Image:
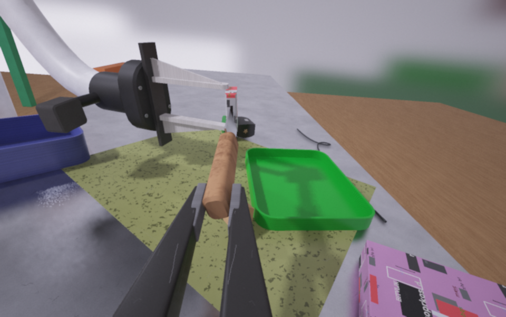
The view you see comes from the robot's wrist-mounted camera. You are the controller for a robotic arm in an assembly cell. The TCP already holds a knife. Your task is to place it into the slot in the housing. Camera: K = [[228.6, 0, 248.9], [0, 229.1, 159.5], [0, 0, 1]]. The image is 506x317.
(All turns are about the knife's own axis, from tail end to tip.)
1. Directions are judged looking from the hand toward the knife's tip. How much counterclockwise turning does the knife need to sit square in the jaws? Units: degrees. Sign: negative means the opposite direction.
-15

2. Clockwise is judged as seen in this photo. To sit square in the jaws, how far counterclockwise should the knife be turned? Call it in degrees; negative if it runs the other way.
-15

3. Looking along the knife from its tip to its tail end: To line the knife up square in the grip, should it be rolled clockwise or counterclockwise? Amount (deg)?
Counterclockwise, 15°

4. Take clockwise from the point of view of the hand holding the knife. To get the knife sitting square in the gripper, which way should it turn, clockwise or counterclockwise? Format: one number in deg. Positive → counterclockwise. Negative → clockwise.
-15
